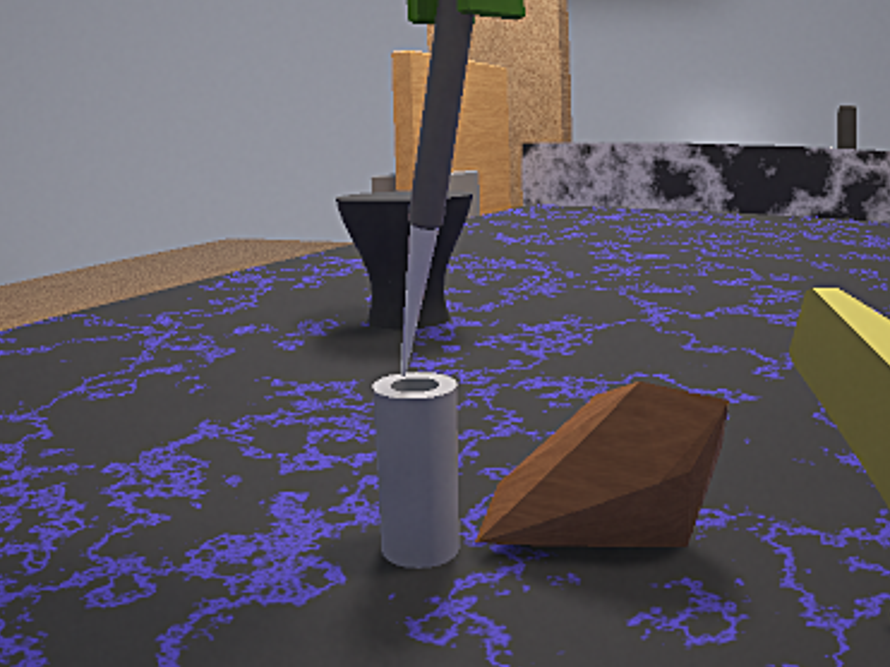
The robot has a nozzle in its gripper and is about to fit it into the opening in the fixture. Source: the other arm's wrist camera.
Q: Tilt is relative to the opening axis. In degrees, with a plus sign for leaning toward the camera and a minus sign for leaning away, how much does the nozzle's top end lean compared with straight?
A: +12°
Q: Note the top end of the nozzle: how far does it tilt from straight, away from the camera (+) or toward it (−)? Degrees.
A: -12°
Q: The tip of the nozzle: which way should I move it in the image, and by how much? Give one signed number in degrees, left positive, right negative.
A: -9°
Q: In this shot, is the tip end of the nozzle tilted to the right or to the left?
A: It's tilted to the left.
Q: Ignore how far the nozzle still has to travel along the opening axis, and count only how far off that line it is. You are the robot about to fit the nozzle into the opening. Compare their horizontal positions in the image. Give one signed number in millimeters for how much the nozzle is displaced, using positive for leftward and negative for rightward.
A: +2.9 mm
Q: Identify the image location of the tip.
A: (402, 375)
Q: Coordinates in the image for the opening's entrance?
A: (414, 384)
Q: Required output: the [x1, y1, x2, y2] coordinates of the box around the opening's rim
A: [390, 377, 439, 392]
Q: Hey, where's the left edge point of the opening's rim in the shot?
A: (390, 385)
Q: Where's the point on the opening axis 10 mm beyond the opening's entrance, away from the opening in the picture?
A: (413, 347)
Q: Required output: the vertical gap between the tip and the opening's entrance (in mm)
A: 3.1 mm
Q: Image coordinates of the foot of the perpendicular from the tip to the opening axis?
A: (414, 373)
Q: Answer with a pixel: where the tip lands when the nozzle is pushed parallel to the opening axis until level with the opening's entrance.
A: (403, 386)
